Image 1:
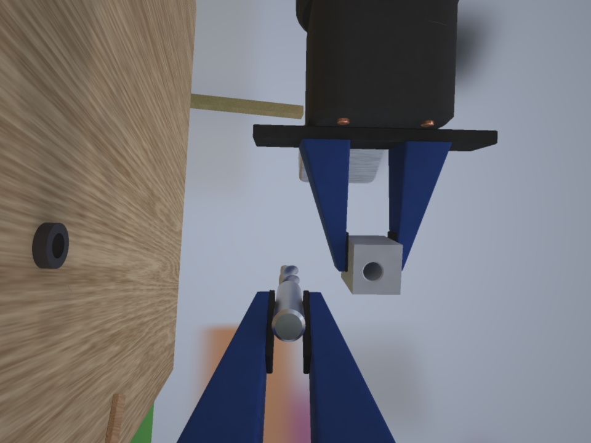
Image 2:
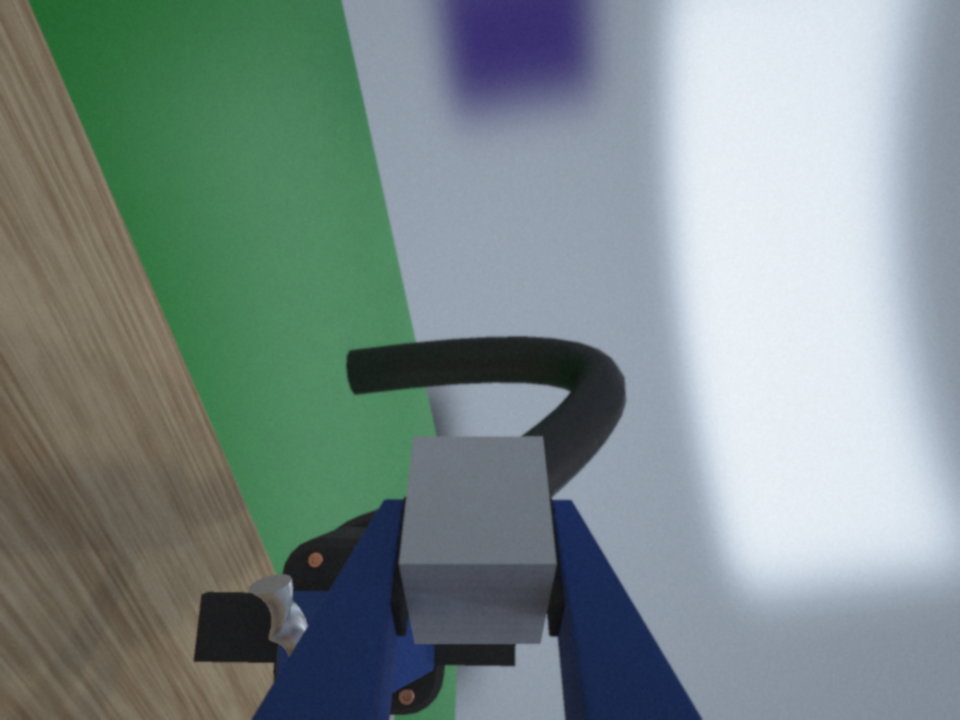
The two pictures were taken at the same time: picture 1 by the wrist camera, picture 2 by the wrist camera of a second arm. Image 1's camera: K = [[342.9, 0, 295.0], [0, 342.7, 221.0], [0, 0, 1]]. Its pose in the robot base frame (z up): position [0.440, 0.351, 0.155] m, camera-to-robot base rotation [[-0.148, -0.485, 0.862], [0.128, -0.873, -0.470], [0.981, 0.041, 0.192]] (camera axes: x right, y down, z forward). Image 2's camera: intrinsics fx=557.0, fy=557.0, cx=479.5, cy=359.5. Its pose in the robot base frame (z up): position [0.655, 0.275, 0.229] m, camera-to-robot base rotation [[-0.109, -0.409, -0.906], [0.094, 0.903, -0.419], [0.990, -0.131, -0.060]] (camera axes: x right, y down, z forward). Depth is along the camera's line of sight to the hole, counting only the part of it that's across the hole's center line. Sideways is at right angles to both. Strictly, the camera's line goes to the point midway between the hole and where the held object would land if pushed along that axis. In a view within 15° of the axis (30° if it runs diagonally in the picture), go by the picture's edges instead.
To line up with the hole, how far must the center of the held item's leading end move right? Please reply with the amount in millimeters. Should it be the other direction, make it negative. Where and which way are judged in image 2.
33.0

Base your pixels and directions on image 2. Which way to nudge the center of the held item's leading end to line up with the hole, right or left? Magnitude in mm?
33.0 mm right

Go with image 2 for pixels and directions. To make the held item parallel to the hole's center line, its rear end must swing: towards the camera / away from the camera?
Away

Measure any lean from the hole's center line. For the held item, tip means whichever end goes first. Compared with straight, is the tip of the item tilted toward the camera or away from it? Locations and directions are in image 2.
The tip is tilted 3° away from the camera.

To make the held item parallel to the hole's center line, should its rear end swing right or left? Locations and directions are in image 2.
Right

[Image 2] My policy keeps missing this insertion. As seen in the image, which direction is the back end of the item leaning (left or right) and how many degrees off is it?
Left, 3 degrees

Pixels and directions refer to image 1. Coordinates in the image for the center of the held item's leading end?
[289, 269]

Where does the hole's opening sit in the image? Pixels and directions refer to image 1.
[373, 271]

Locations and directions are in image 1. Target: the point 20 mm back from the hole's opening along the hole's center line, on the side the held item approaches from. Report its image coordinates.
[387, 285]

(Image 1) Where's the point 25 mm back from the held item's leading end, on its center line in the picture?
[289, 283]

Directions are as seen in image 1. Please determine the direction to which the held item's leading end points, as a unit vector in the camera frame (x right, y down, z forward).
[-0.01, -0.04, 1.00]

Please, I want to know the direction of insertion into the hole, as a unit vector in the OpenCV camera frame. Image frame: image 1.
[-0.05, -0.11, 0.99]

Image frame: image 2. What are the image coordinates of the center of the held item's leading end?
[270, 584]

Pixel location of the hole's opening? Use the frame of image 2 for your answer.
[467, 576]

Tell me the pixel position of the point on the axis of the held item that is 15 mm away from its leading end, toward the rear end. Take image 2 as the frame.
[285, 624]

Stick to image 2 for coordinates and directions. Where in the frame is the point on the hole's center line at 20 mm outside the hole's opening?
[468, 622]

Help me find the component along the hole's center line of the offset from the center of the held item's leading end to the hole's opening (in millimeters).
1.2

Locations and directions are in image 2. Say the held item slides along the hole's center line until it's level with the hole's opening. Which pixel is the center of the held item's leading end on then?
[268, 580]

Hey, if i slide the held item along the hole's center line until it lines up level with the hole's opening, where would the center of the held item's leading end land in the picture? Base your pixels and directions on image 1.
[289, 269]
